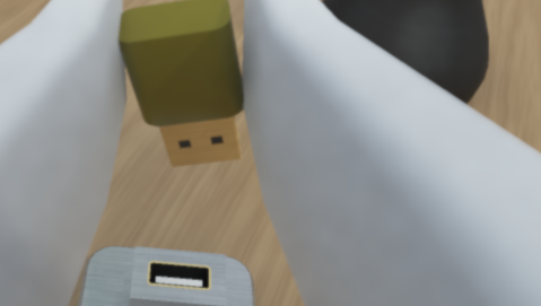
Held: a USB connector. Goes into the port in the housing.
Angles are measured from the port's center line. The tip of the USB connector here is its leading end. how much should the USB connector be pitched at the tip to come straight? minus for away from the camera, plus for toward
+5.8°

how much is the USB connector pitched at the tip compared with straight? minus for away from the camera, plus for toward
-5.8°

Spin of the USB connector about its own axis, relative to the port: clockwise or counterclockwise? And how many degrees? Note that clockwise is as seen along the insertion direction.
counterclockwise, 1.8 degrees

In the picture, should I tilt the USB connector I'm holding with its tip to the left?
Yes

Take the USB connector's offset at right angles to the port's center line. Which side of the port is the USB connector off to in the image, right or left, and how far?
Right, 1 mm

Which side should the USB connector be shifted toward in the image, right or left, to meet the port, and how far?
Left, 1 mm
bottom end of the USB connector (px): (205, 153)
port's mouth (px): (179, 275)
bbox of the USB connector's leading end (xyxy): [171, 139, 241, 168]
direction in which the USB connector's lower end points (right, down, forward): [0.20, 0.74, 0.64]
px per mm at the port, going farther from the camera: 4.3
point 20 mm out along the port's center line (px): (189, 215)
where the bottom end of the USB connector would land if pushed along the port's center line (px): (184, 276)
